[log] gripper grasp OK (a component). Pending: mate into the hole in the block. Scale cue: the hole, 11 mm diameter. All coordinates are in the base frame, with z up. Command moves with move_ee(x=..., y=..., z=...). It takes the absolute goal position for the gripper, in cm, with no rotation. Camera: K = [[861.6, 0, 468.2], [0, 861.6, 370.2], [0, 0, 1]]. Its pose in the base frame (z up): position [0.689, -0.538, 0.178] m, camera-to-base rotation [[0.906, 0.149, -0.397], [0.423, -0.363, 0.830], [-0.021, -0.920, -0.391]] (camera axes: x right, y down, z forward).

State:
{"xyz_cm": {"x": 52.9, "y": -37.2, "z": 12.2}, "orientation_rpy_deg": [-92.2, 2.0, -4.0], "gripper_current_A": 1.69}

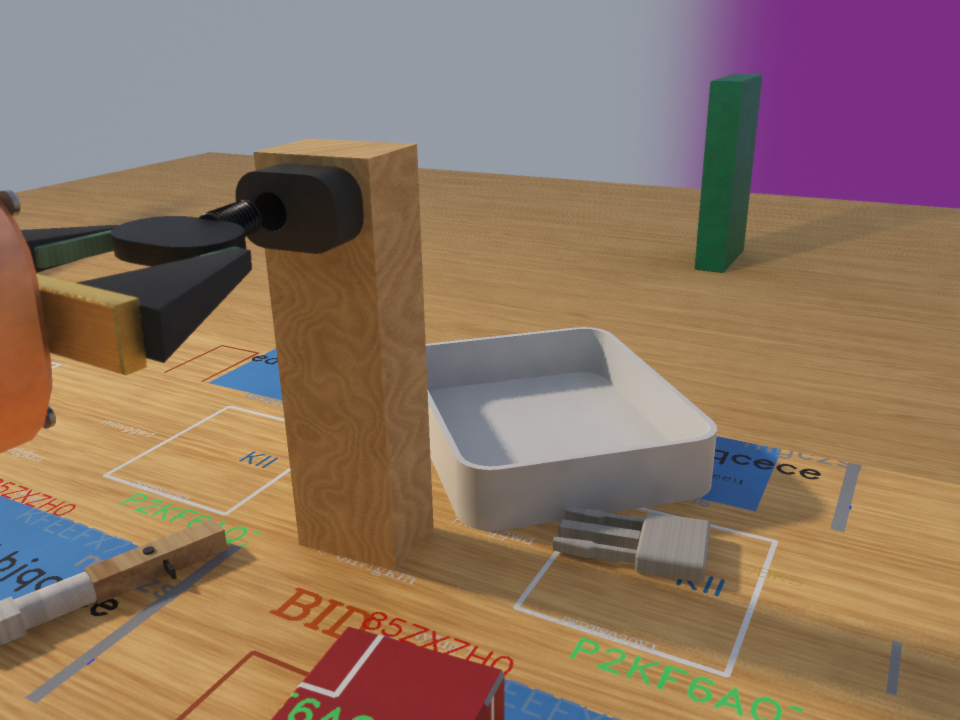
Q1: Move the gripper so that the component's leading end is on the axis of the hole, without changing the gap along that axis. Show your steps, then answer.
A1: Now at {"x": 52.9, "y": -37.2, "z": 12.2}
Move by {"x": 0.6, "y": 0.0, "z": 0.1}
x: 52.9 + 0.6 = 53.5
y: -37.2 + 0.0 = -37.2
z: 12.2 + 0.1 = 12.3
Final answer: move_ee(x=53.5, y=-37.2, z=12.3)
